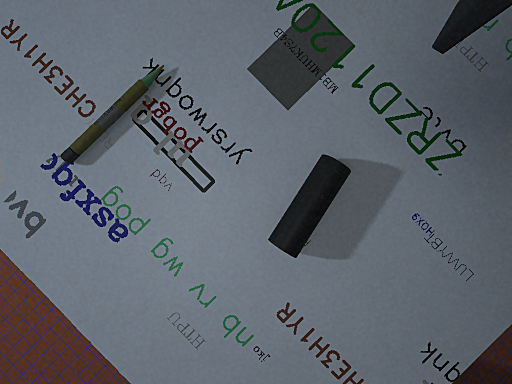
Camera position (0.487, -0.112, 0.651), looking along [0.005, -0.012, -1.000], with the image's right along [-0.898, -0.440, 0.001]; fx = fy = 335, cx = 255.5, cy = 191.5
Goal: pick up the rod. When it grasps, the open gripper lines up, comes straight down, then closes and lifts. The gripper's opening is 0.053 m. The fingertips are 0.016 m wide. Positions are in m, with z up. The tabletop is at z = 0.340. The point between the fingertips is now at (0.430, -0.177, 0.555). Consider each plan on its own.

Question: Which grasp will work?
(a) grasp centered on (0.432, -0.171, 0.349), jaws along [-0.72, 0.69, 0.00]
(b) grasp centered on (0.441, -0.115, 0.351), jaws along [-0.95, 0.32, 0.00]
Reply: (b)

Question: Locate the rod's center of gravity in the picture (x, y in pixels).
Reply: (309, 205)

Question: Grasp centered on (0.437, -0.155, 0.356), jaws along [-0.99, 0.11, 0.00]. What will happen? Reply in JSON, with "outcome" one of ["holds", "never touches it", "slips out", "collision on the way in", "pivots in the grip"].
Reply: {"outcome": "holds"}

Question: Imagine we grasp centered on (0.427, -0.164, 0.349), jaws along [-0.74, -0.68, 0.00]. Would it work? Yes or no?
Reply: No
